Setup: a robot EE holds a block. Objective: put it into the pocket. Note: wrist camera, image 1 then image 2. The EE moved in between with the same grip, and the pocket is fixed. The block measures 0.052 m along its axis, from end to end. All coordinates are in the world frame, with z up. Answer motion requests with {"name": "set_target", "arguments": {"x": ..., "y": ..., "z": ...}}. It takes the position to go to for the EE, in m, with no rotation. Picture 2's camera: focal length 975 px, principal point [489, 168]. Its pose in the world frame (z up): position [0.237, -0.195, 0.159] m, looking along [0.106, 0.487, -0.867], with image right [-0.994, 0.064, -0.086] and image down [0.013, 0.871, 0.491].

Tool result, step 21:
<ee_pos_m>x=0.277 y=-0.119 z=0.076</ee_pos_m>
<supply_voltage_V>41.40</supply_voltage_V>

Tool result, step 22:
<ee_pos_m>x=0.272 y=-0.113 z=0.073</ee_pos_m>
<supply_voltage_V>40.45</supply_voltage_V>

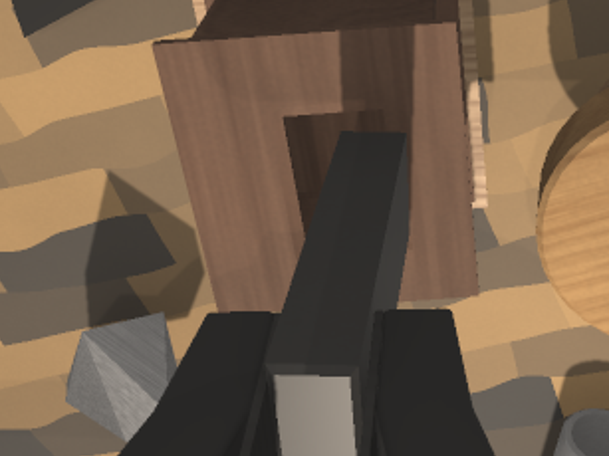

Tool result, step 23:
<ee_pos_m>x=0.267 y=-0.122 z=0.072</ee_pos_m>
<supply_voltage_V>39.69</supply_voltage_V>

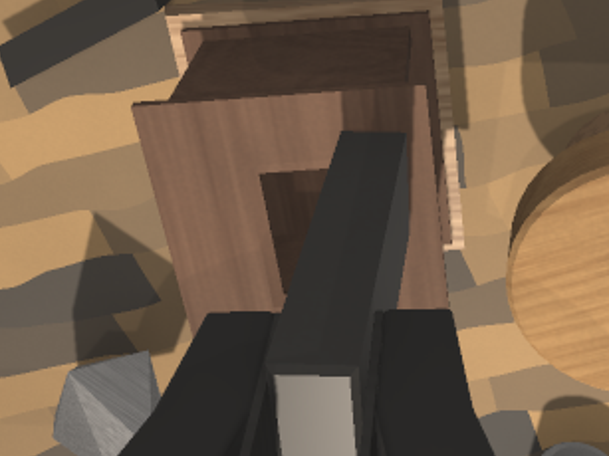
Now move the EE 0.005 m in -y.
{"name": "set_target", "arguments": {"x": 0.267, "y": -0.127, "z": 0.072}}
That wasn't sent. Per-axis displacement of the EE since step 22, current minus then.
x=-0.005 y=-0.009 z=-0.001
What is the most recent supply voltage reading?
39.69 V
